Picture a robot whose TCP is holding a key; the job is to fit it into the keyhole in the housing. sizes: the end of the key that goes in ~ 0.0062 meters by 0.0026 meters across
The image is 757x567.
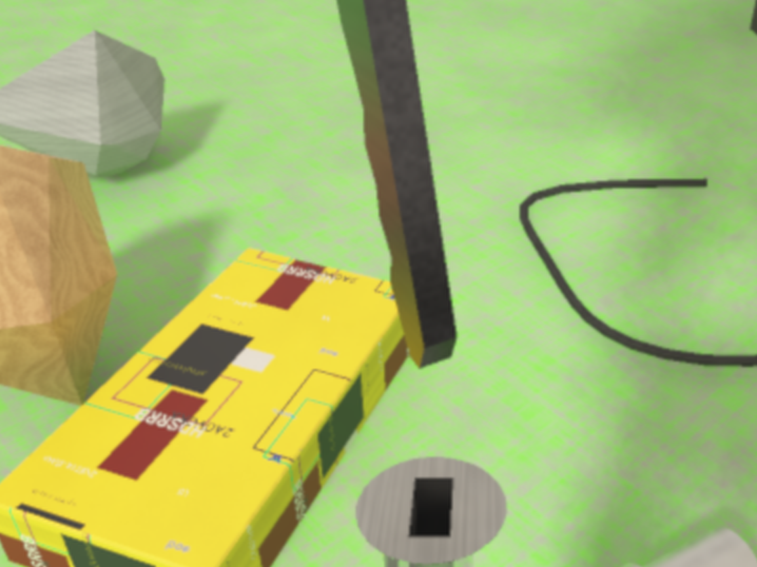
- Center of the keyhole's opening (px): [431, 506]
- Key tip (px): [430, 357]
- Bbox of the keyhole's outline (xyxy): [408, 477, 453, 538]
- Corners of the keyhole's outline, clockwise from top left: [414, 477], [453, 477], [450, 538], [408, 538]
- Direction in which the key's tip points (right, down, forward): [0.10, 0.89, 0.45]
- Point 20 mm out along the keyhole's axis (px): [429, 290]
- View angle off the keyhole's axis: 47°
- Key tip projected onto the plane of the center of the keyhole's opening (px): [432, 494]
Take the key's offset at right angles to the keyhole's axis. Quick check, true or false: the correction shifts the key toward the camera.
True
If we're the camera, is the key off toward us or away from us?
away from us
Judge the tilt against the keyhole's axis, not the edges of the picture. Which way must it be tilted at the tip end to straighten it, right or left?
left
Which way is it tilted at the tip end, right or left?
right
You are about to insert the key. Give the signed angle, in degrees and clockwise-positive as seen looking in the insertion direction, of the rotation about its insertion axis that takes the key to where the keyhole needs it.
+25°
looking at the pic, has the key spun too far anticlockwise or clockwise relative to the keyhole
anticlockwise
